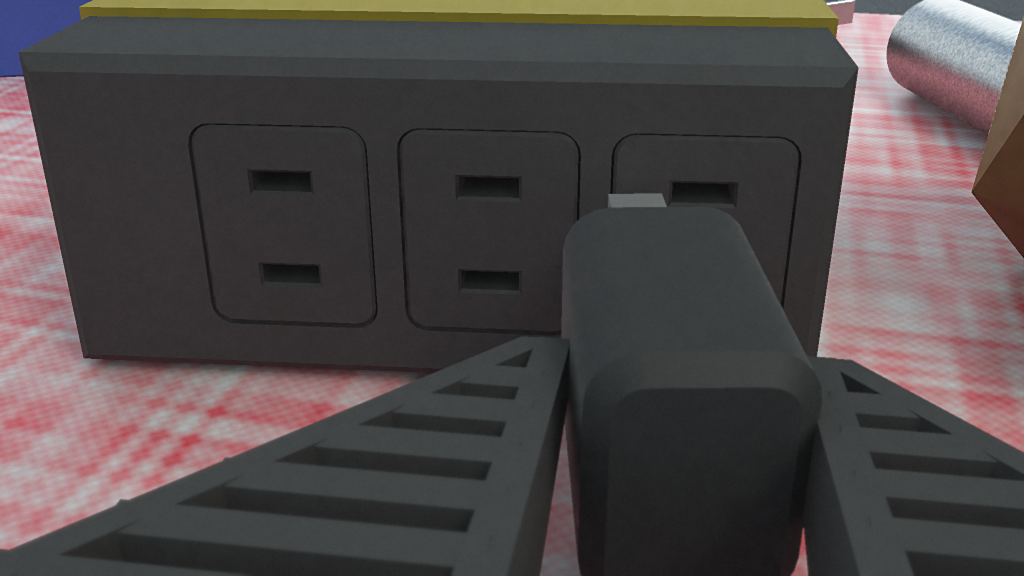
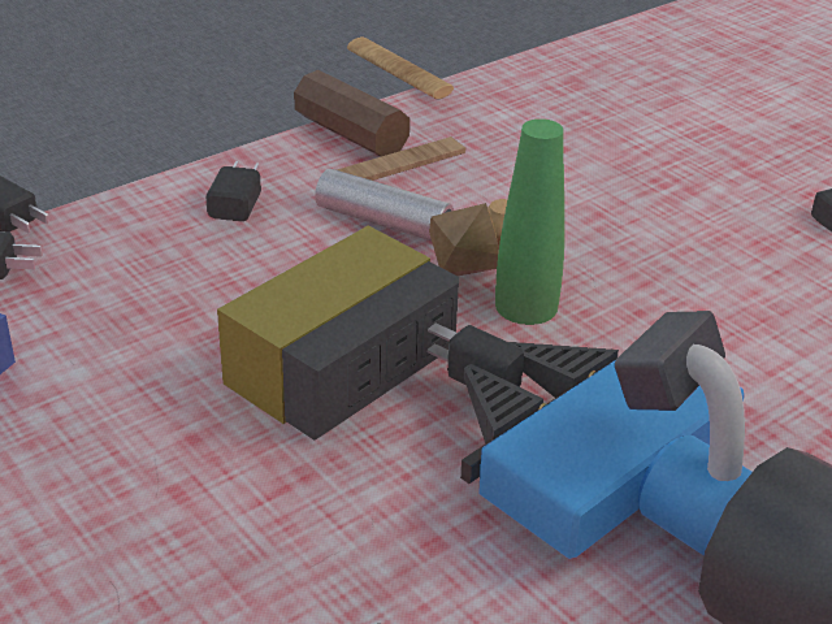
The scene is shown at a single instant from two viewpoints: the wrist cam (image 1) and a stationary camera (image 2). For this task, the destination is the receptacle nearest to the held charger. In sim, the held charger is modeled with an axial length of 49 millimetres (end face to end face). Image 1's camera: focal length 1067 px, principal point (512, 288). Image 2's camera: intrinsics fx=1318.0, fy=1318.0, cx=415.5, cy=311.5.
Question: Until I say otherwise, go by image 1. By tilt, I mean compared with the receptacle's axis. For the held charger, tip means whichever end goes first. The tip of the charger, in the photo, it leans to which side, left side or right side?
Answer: left
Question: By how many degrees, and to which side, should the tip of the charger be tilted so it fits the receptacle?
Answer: 5° to the right
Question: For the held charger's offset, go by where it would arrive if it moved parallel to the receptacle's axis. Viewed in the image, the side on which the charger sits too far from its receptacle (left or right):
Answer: Left
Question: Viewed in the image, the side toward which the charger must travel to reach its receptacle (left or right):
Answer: Right
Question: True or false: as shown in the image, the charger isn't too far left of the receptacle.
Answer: False
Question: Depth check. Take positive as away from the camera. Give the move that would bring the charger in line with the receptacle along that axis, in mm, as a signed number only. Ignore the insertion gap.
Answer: +2
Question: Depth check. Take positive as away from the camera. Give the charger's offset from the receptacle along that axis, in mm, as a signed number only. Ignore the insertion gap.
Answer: -2
